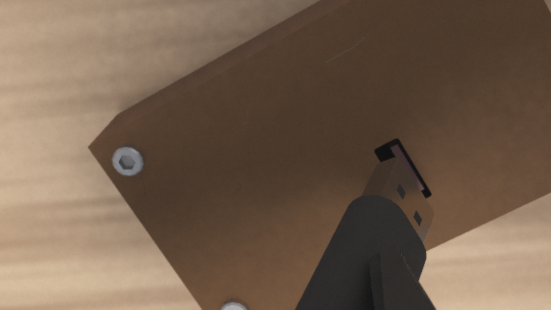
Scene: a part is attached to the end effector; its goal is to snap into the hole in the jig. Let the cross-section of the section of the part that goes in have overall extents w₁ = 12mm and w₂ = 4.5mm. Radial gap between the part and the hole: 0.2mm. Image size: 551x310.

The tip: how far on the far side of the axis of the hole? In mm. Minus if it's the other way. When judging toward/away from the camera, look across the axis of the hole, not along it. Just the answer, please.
-0.8

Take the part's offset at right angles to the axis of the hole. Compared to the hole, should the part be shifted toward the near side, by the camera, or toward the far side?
Toward the far side, 0.8 mm.

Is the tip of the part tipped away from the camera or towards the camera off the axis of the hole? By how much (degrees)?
Towards, 9°

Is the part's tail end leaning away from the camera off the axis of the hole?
Yes

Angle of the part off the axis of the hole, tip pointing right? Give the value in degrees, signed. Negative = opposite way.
15

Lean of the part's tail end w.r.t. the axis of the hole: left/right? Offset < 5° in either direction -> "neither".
Left
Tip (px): x=406, y=188
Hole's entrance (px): x=403, y=172
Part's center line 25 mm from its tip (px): x=362, y=291
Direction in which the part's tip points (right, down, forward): [0.32, -0.42, 0.85]
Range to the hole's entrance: 14.3 cm

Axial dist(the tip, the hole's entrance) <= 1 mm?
No
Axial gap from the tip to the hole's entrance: 7.5 mm
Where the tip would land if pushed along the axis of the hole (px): x=405, y=168
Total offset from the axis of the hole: 0.9 mm
